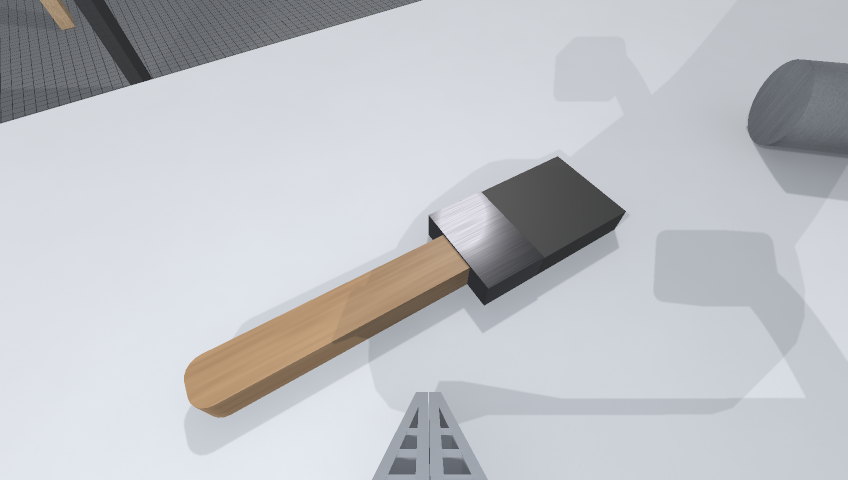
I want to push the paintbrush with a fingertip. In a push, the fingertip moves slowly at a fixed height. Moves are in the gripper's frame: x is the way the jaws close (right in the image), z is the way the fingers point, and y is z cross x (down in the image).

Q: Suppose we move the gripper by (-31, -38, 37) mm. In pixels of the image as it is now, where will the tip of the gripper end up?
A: (347, 266)

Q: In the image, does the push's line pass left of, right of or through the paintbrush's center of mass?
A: Left of it

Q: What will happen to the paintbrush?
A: It slides, and turns clockwise by about 20° (seen from above).

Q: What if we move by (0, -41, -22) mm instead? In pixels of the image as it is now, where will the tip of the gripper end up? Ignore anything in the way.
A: (428, 305)

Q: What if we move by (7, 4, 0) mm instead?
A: (451, 426)

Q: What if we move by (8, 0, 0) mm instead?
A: (454, 412)
